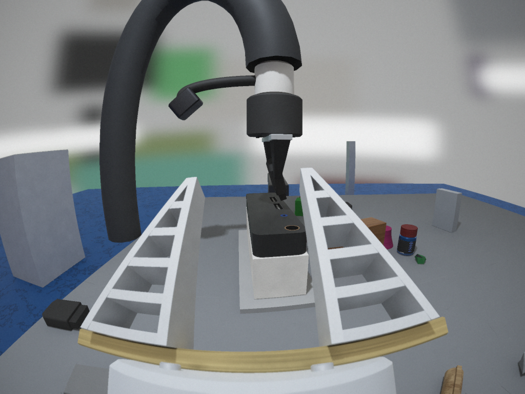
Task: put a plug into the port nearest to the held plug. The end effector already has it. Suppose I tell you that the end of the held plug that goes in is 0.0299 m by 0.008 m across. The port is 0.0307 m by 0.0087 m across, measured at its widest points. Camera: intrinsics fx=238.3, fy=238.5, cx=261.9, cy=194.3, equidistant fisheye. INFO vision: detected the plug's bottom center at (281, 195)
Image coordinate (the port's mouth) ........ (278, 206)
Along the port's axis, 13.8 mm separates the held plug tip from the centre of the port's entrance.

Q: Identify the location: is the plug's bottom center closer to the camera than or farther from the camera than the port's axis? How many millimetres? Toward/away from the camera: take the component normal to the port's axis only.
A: Unclear from this view: somewhere between 12.0 mm closer and 11.0 mm farther. A closer look or another angle would help.
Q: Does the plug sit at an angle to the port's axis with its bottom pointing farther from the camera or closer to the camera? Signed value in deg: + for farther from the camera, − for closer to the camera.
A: 16
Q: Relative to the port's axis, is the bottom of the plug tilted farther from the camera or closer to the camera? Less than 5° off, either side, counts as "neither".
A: Farther
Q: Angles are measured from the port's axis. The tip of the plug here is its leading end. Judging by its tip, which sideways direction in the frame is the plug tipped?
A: Right
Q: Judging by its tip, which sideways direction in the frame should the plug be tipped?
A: Left
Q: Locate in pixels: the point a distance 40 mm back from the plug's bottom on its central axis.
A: (273, 167)
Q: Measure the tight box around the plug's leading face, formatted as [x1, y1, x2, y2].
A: [276, 190, 286, 201]
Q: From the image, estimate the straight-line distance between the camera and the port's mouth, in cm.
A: 31.4 cm
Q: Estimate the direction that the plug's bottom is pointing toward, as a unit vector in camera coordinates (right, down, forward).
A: [0.28, 0.86, 0.42]
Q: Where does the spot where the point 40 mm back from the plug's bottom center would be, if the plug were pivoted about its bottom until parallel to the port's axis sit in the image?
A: (281, 165)
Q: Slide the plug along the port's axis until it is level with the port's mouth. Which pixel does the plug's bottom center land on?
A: (281, 205)
